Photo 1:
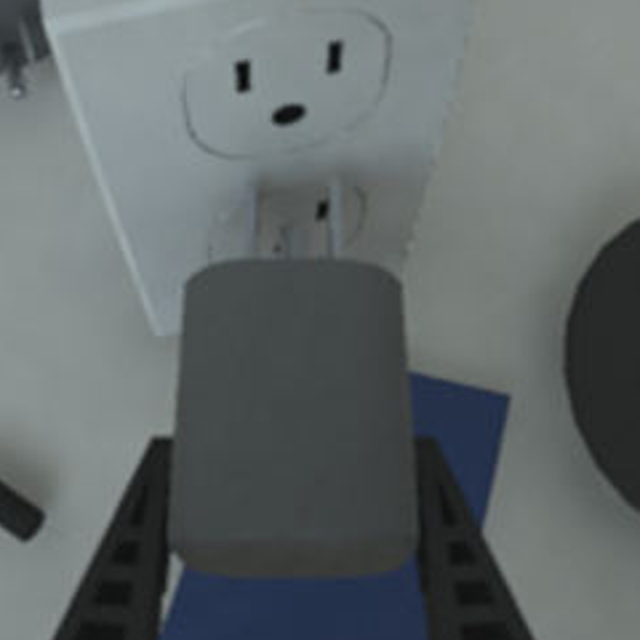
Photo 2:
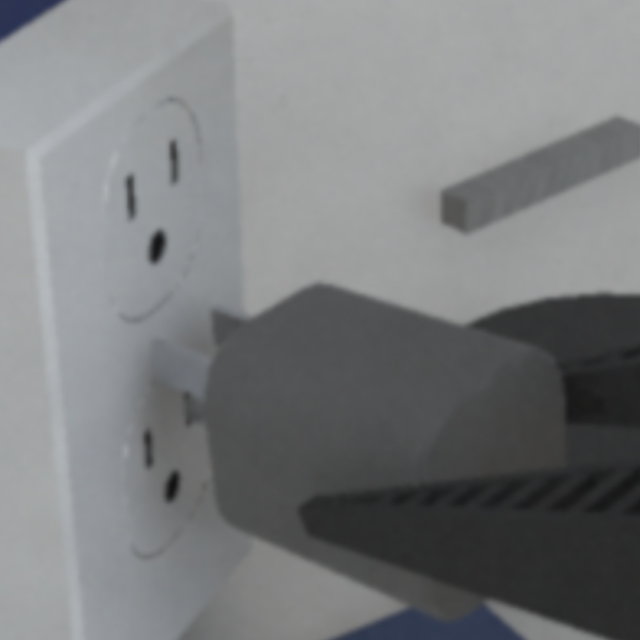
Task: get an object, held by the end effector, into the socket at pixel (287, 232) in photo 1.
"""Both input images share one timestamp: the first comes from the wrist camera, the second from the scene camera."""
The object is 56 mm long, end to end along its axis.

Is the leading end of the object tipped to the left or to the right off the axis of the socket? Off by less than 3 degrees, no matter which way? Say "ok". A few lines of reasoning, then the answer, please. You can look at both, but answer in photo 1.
Leading end at (293, 207)
50 mm back along its center line: (293, 516)
If it were straight, that would be at (389, 506)
The difference has a component of 93.1 px to the left
At about 7.33 px/mm, that's 93.1 / 7.33 = 12.7 mm
Its back end leans asin(12.7 / 50) = 15° that way, so its leading end points to the right
So: Right
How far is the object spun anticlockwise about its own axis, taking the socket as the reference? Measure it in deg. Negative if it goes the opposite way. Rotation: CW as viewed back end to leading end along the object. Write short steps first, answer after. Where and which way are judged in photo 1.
Across its leading end, its midline runs from (249, 207) to (337, 207)
Matched to the socket, that would run from (249, 207) to (337, 207)
So it's rolled about 0°
So: 0
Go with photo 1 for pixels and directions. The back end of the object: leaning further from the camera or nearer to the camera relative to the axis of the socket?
Nearer
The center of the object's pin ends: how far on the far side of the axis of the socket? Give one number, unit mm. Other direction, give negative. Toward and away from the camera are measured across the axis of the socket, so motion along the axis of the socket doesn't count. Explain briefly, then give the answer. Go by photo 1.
Photo 1: leading end at (293, 207), socket at (287, 232)
Photo 2: leading end at (188, 370), socket at (170, 455)
Let g be the gap along the axis, d the offset away from photo 1's camera, and s the offset to the right in photo 1
s ≈ 2.2 mm
In photo 1 it looks -3.5 mm out along the axis: 0.9 g + 0.44 d = -3.5
In photo 2 it looks -13.0 mm across the axis (down is positive): 0.69 d - 0.73 s = -13.0
Solving: g = 4.2 mm, d = -16.5 mm
So: -16.5
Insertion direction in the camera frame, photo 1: [-0.27, -0.80, 0.54]
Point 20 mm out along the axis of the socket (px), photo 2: (286, 486)
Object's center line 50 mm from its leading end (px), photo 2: (458, 472)
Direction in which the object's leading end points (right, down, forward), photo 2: [-0.68, -0.24, 0.70]
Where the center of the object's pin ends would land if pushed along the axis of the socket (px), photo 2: (163, 364)
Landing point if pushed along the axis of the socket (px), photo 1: (286, 185)
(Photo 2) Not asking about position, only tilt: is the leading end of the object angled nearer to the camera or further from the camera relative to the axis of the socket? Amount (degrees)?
Further, 15 degrees
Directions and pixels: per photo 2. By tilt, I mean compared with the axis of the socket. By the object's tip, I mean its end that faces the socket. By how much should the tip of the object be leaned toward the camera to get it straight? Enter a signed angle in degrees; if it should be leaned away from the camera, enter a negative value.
15°
